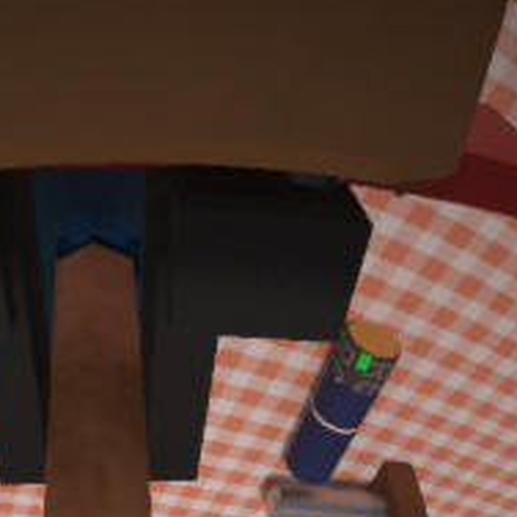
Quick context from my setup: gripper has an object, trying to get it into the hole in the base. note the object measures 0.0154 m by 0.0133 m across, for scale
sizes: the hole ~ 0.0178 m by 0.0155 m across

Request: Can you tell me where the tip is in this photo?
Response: x=95, y=277
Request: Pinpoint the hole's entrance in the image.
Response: x=98, y=257
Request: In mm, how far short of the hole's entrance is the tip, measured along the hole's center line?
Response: 6.8 mm
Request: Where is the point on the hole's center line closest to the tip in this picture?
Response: x=99, y=277
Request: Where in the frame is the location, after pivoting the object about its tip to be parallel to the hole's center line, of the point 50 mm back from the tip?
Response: x=96, y=493
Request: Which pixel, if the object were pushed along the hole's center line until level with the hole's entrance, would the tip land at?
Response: x=94, y=257
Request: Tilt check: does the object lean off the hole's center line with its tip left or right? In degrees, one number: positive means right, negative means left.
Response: 0
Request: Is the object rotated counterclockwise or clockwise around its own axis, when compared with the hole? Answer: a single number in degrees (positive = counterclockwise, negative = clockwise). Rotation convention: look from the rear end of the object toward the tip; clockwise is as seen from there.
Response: 0
